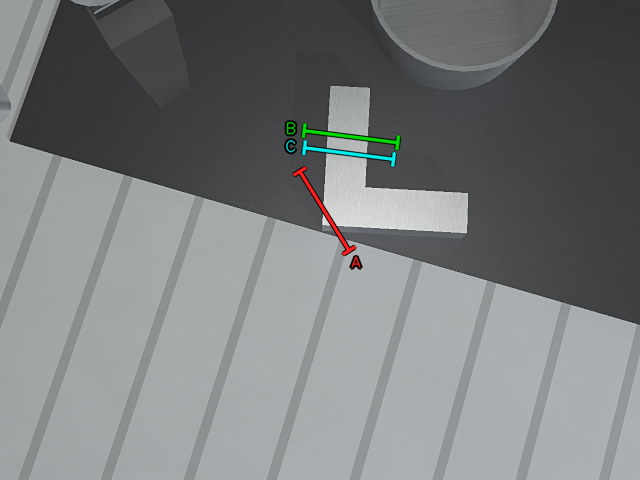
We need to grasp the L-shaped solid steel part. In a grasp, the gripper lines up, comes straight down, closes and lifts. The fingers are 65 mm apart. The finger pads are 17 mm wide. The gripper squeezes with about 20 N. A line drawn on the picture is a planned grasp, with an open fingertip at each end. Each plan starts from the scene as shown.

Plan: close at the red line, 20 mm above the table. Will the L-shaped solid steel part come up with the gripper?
No

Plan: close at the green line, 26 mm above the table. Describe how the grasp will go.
The fingers miss it, and close on air.
